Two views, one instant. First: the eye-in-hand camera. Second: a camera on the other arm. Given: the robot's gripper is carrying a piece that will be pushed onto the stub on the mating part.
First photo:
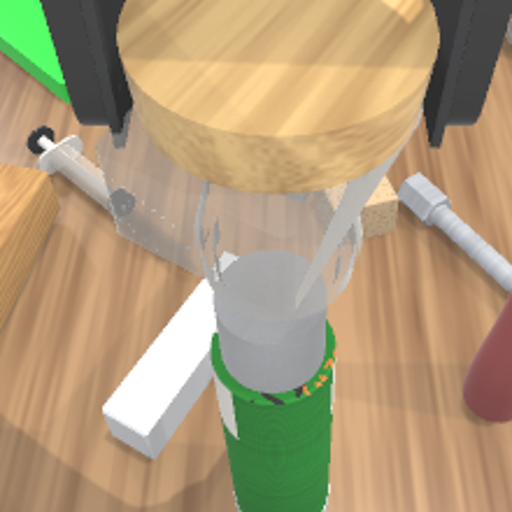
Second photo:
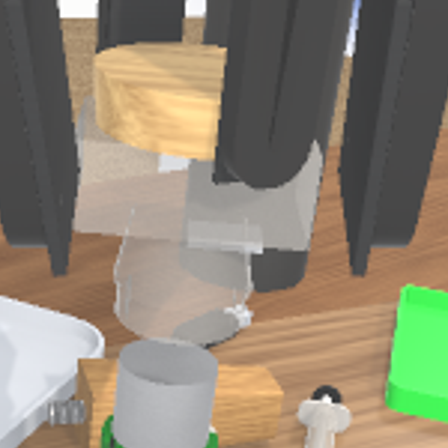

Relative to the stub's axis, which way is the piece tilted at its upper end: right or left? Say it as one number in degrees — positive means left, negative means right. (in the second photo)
1
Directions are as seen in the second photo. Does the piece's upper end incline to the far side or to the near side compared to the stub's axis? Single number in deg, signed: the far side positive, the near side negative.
-3
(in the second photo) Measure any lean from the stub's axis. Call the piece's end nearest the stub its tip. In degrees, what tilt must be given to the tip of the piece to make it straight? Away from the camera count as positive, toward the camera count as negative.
-3°
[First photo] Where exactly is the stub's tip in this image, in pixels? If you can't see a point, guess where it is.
(270, 294)
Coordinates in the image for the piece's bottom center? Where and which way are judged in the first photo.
(278, 256)
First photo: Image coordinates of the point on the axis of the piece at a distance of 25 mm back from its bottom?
(278, 173)
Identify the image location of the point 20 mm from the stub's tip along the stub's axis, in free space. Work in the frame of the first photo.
(266, 235)
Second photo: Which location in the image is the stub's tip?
(169, 360)
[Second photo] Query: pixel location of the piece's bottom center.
(179, 314)
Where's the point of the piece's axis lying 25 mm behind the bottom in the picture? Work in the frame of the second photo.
(189, 215)
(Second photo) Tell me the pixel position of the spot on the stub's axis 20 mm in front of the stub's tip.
(178, 285)
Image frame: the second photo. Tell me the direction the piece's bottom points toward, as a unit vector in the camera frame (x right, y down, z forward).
[-0.10, 0.88, 0.47]
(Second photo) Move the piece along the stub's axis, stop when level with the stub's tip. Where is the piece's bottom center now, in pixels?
(173, 364)
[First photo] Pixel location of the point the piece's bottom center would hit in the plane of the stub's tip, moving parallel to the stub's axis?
(279, 294)
